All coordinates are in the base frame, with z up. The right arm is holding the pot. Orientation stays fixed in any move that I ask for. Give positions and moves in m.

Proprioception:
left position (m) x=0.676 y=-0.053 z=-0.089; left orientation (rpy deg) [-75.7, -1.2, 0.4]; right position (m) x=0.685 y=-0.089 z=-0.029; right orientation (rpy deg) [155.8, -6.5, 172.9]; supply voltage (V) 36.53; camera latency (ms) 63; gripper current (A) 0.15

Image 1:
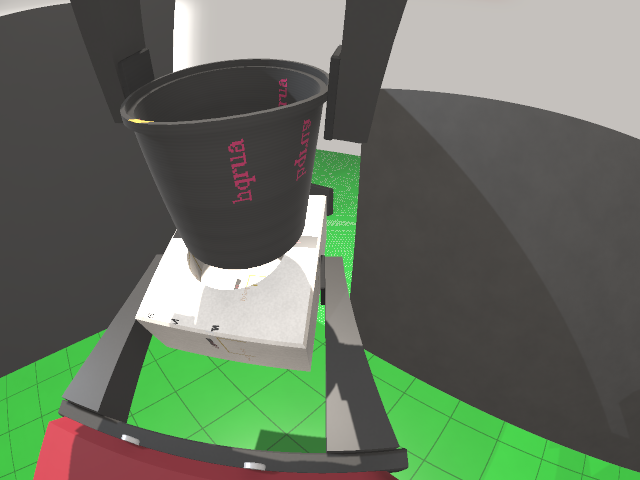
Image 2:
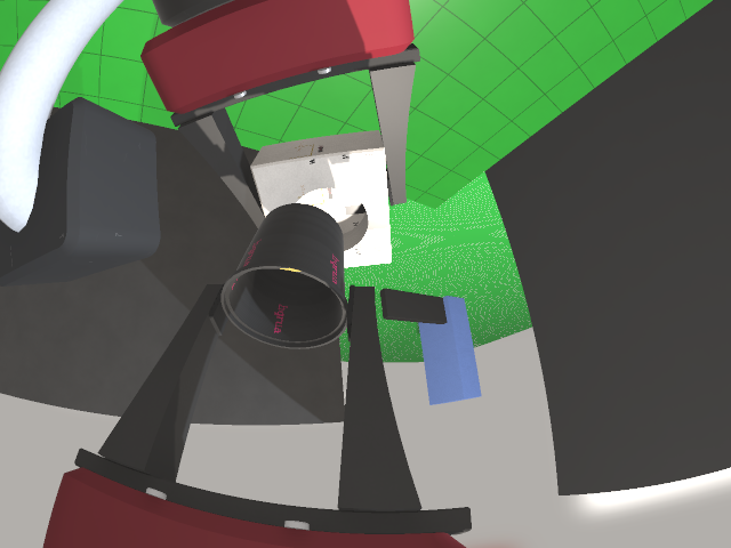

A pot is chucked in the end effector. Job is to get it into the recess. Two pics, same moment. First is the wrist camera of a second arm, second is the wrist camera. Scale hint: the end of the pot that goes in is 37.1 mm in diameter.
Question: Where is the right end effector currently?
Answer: x=0.685 y=-0.089 z=-0.029
